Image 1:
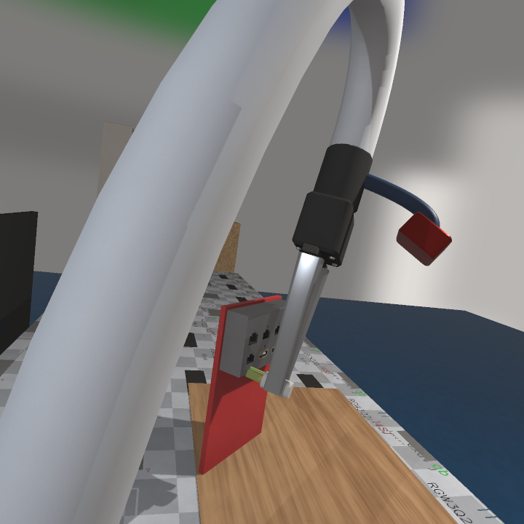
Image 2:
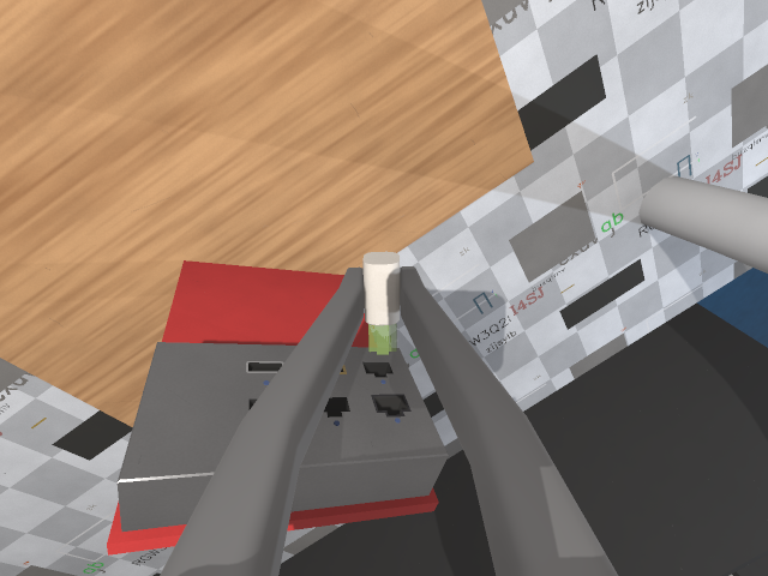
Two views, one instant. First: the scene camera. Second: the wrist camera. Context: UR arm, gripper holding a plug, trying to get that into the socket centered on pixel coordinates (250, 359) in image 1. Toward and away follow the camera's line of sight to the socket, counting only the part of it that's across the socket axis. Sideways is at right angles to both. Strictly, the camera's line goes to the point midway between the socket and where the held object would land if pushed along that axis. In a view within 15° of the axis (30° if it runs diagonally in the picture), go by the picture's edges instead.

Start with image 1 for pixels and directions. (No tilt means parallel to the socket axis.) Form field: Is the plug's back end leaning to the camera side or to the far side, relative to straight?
The back end leans 16° to the far side.
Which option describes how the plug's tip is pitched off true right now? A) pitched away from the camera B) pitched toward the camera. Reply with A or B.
B
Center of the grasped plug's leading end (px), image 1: (248, 372)
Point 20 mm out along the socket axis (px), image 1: (268, 366)
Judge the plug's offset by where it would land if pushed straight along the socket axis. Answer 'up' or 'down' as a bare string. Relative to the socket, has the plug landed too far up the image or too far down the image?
down
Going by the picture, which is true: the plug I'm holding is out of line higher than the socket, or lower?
lower
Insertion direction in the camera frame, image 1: [-0.84, -0.18, 0.52]
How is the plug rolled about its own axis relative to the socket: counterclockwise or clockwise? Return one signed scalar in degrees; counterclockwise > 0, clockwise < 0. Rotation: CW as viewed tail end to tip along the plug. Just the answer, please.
-16
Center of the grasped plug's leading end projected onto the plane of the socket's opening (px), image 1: (246, 371)
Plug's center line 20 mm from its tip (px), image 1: (268, 381)
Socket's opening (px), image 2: (377, 367)
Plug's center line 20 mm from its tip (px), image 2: (382, 307)
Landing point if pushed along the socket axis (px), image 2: (381, 351)
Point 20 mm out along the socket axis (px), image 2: (390, 329)
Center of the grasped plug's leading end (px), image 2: (382, 347)
